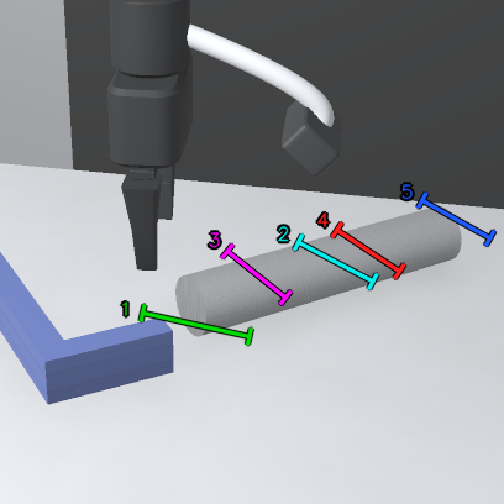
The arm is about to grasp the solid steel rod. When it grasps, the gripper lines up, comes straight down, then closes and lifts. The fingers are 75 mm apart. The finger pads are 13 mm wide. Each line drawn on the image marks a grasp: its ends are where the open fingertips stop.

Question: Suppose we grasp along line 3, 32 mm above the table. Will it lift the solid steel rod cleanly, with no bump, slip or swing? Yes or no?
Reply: No
